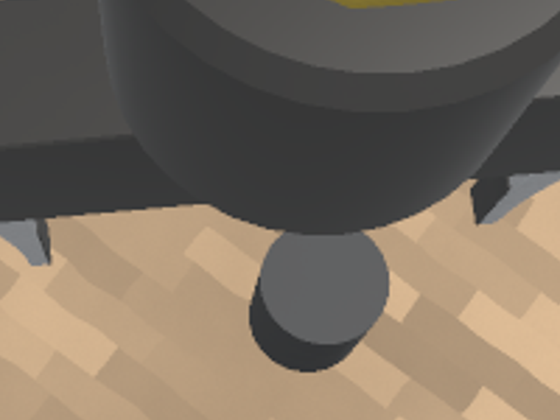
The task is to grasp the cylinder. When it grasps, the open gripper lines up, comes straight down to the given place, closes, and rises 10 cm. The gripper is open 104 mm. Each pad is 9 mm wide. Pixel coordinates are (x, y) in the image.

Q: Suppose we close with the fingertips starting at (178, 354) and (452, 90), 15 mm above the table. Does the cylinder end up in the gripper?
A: No.
